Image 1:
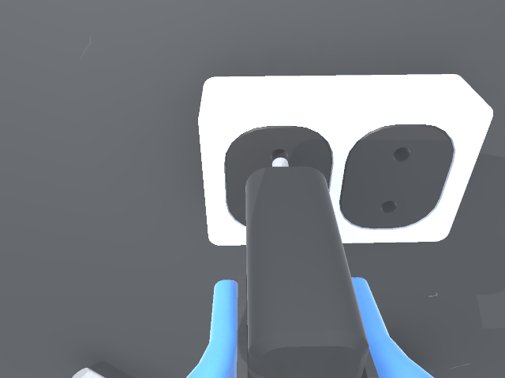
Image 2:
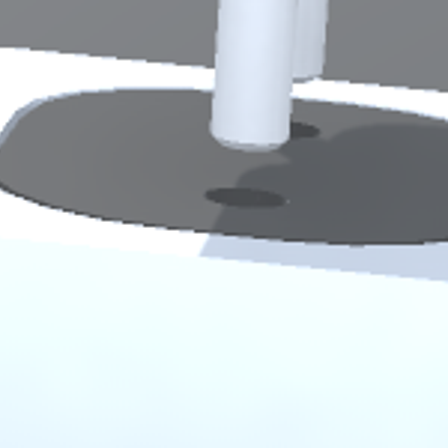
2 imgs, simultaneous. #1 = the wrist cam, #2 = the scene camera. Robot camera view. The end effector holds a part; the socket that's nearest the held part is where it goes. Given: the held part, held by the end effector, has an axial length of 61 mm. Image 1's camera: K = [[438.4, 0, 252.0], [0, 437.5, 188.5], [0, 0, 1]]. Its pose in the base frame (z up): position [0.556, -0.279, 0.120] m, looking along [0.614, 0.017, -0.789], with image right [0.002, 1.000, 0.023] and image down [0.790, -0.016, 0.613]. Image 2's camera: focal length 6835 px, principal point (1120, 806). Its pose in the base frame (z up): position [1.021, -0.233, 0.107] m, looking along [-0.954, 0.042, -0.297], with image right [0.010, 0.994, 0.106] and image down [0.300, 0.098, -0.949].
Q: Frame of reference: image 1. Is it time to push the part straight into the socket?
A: Yes. It's lined up and straight, so guide it straight in.
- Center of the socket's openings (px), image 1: (278, 183)
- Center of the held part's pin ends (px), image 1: (278, 190)
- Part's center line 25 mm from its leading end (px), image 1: (286, 255)
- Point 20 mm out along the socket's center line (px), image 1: (283, 231)
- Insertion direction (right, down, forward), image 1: [-0.02, -0.61, 0.79]
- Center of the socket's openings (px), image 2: (263, 162)
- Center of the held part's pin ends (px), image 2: (267, 109)
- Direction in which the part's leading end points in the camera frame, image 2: [-0.10, 0.95, 0.30]
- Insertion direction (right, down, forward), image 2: [-0.11, 0.95, 0.30]
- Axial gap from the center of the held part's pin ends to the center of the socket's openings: 3.1 mm
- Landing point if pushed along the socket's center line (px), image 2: (263, 163)
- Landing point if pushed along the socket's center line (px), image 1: (278, 184)
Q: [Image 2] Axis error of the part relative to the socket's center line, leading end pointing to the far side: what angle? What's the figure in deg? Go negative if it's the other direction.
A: 0
